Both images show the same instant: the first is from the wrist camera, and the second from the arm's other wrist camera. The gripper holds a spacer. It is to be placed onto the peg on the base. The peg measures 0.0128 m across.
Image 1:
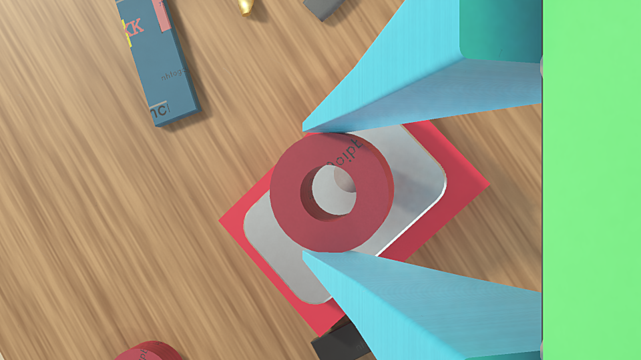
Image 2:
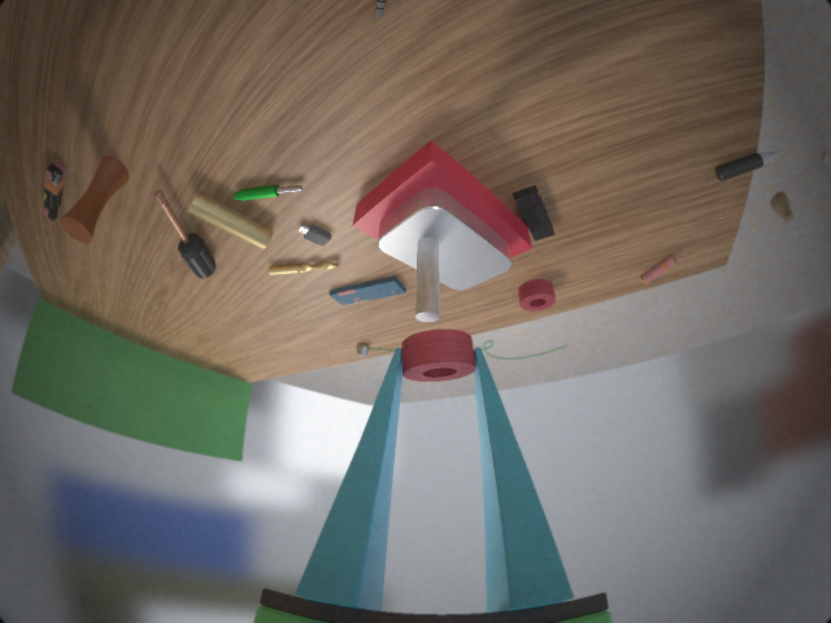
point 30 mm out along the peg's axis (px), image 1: x=335, y=173
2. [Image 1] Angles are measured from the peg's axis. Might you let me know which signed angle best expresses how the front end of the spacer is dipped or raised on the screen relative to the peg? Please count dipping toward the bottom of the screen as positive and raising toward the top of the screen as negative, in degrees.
-5°
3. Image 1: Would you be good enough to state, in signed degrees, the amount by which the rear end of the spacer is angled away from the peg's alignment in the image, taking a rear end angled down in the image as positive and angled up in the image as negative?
+5°
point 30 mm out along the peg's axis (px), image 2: x=427, y=372
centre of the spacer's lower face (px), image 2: x=437, y=342
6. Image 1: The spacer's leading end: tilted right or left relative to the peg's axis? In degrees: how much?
0°
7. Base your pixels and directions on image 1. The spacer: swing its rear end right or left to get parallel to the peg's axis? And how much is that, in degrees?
0°
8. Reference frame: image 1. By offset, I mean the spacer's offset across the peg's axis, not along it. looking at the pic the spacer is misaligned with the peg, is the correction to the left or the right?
to the right
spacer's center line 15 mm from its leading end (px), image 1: x=328, y=193
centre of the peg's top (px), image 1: x=351, y=174
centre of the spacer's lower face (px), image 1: x=338, y=188
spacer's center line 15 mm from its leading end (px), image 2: x=439, y=370
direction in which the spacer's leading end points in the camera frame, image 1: [0.22, -0.08, 0.97]
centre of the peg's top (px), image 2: x=427, y=317
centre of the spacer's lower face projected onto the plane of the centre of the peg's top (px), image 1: x=345, y=188
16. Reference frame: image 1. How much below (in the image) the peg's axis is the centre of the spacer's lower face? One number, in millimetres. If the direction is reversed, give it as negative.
5
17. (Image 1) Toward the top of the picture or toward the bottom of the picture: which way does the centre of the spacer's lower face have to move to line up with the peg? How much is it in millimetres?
up, 5 mm
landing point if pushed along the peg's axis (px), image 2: x=436, y=318
